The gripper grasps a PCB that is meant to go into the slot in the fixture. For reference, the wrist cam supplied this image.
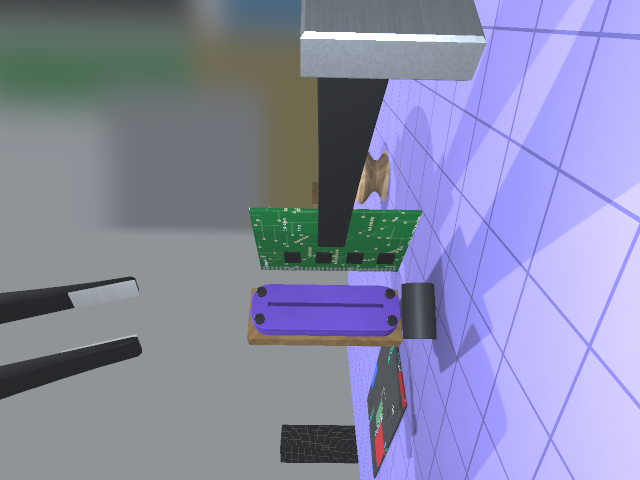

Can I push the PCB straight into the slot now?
Yes. It's lined up and straight, so slide it straight in.
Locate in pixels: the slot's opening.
[325, 305]
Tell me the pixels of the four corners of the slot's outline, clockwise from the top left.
[268, 302], [382, 303], [383, 308], [268, 306]
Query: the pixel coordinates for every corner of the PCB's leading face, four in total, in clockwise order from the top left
[264, 267], [394, 268], [395, 271], [263, 270]
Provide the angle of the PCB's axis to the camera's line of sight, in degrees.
26°
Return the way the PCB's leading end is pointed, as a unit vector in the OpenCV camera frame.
[-0.02, 0.50, 0.87]
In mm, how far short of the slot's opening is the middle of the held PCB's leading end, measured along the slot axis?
46.0 mm
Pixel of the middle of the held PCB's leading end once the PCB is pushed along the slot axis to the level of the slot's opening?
[325, 305]
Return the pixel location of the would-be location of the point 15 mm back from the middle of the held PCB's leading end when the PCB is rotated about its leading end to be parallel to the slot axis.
[331, 254]
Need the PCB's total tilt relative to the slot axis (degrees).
0°
